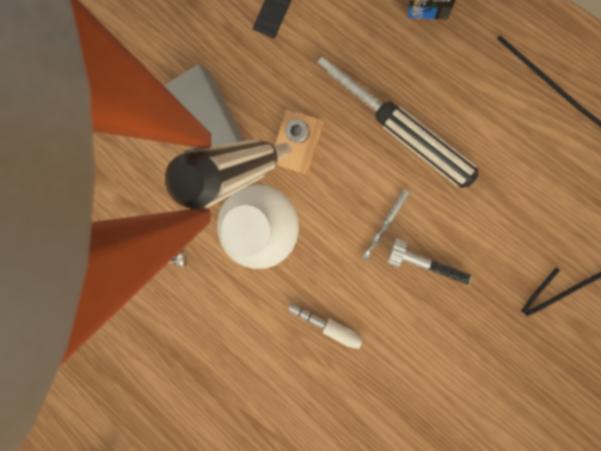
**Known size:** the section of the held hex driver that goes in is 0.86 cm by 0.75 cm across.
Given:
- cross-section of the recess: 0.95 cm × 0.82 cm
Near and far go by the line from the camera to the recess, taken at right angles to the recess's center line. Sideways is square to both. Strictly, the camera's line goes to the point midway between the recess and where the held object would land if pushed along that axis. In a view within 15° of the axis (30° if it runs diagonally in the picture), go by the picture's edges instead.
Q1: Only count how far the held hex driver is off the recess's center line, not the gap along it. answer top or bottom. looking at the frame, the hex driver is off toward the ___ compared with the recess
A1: bottom

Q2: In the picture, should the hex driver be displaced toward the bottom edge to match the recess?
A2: No

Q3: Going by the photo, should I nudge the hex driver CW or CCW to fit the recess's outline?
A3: Nudge it 16.9° CW.

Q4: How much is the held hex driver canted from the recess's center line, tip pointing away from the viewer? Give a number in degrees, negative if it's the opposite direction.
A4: 6.6

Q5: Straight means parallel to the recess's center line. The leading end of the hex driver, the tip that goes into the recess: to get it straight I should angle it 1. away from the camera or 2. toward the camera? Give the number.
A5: 2

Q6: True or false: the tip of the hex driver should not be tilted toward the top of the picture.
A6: True

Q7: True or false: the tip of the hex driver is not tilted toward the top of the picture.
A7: False
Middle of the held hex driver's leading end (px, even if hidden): (286, 149)
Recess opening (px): (296, 130)
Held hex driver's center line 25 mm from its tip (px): (277, 152)
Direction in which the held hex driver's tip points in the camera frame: [0.11, -0.16, 0.98]

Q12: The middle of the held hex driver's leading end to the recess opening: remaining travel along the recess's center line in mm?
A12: Can't tell exactly at this size: roughly 0 to 26 mm. A closer look would help.
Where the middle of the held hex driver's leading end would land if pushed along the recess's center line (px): (291, 150)
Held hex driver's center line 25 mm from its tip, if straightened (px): (274, 145)
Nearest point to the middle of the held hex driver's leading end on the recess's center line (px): (290, 127)
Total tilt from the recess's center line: 9.5°
